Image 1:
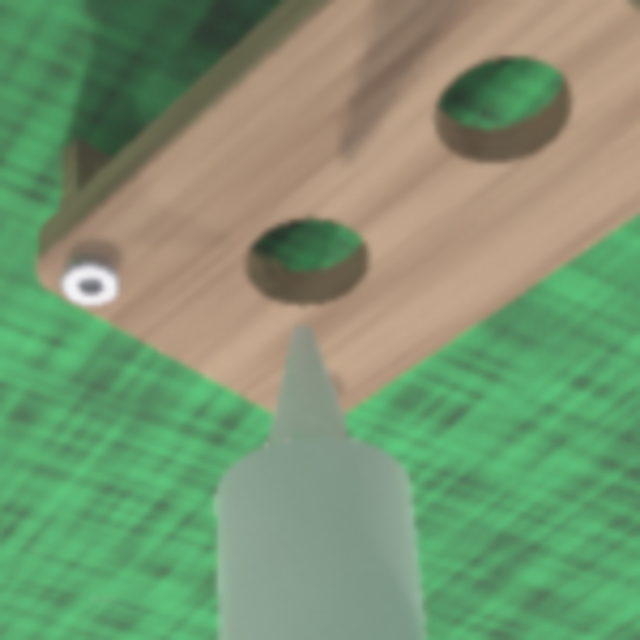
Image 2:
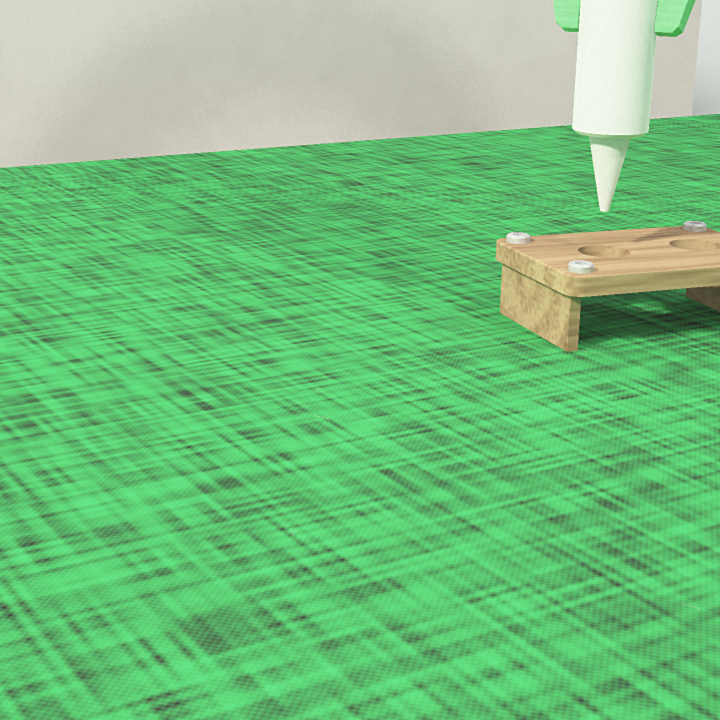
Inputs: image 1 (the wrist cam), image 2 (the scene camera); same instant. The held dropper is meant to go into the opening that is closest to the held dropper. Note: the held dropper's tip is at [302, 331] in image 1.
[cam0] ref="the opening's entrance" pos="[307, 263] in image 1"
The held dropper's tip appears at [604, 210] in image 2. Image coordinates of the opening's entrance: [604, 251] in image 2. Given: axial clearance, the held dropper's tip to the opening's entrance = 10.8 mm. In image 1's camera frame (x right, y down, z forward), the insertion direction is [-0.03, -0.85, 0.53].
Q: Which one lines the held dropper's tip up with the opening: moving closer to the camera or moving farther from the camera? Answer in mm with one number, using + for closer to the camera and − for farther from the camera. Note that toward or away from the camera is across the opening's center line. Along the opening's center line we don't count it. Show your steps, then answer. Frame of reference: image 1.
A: Image 1: tip at [302, 331], opening at [307, 263]
Image 2: tip at [604, 210], opening at [604, 251]
Let g be the gap along the axis, d the offset away from image 1's camera, and s the offset to the right in image 1
s ≈ -1.0 mm
In image 1 it looks 7.1 mm out along the axis: 0.73 g + 0.68 d = 7.1
In image 2 it looks 10.8 mm out along the axis: 0.98 g - 0.21 d - 0.05 s = 10.8
Solving: g = 10.7 mm, d = -1.1 mm
So: -1.1
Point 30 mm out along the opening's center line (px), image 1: [322, 482]
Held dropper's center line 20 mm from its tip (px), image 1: [312, 483]
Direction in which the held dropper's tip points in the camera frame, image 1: [-0.03, -0.85, 0.53]
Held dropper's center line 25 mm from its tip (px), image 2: [611, 116]
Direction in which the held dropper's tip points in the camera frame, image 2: [-0.02, 0.95, 0.30]
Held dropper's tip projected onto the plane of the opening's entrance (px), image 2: [601, 250]
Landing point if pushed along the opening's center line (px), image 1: [297, 257]
